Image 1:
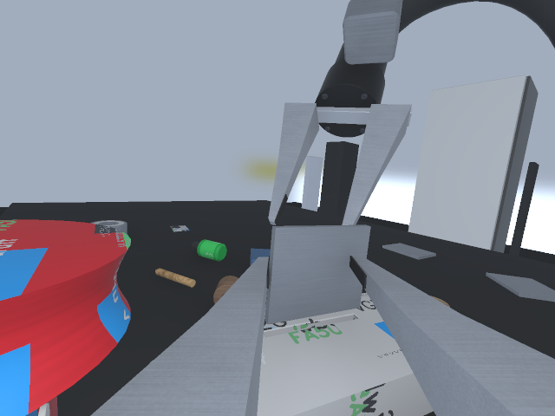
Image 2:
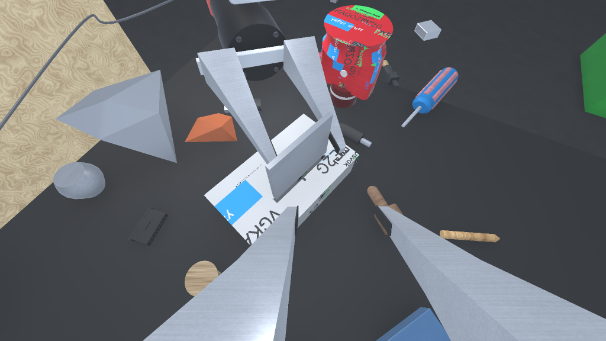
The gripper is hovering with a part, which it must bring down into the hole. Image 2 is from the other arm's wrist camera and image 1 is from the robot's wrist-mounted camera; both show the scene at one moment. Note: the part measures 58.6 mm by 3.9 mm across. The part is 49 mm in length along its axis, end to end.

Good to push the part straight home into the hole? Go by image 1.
Yes. It's lined up and straight, so guide it straight in.
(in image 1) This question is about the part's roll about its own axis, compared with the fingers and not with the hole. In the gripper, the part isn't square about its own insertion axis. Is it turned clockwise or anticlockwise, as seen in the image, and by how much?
anticlockwise, 24.9°
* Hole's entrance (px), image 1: (314, 324)
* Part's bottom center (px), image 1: (315, 313)
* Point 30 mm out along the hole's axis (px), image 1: (320, 272)
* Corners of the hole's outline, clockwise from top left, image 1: (262, 331), (353, 313), (359, 317), (266, 336)
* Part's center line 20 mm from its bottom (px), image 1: (319, 279)
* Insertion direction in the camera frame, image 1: [-0.08, 0.99, 0.14]
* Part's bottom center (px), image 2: (300, 173)
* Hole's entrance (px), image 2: (300, 176)
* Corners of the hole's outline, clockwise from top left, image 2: (273, 199), (322, 152), (326, 155), (277, 202)
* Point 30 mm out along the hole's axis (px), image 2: (301, 158)
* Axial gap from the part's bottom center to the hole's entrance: 5.9 mm
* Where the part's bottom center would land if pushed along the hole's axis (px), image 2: (300, 176)
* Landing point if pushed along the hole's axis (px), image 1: (314, 323)
